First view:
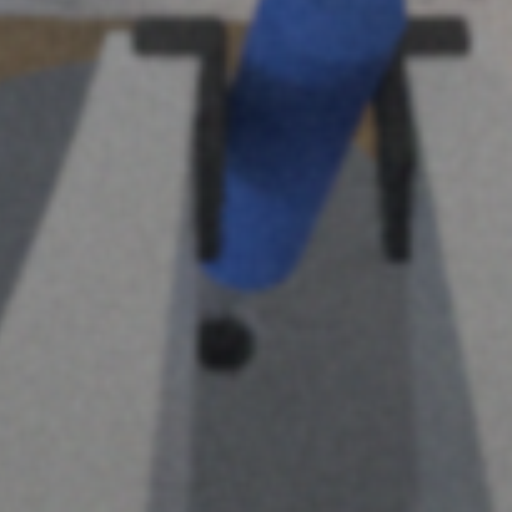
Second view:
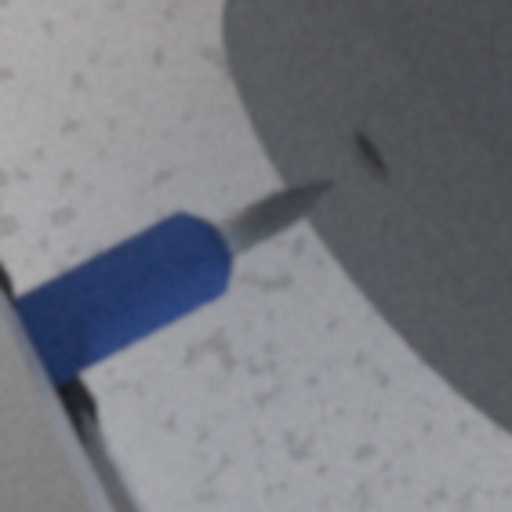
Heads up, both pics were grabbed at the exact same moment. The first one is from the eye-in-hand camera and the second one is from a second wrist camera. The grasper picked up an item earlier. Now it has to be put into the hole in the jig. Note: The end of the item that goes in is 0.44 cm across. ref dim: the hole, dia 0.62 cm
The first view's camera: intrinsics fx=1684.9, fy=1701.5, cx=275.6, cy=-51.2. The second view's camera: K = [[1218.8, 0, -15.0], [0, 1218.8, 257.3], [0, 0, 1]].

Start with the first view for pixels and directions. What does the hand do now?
Swing the item's tail end 10° left and 4° to the far side, pivoting on its tip. Move the item 0.7 mm right. Then guide it straight in.
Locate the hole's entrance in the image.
(224, 338)
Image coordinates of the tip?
(215, 317)
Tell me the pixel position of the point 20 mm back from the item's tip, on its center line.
(252, 217)
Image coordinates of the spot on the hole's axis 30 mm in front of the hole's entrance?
(216, 165)
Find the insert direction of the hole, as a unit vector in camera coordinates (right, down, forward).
[0.00, 0.64, 0.77]
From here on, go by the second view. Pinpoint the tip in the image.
(334, 182)
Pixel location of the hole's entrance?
(364, 153)
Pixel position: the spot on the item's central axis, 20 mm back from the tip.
(174, 267)
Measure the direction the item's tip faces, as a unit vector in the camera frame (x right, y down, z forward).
[0.88, -0.46, 0.15]
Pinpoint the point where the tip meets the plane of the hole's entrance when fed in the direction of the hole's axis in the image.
(367, 158)
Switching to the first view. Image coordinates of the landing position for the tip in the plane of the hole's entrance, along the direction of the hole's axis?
(216, 339)
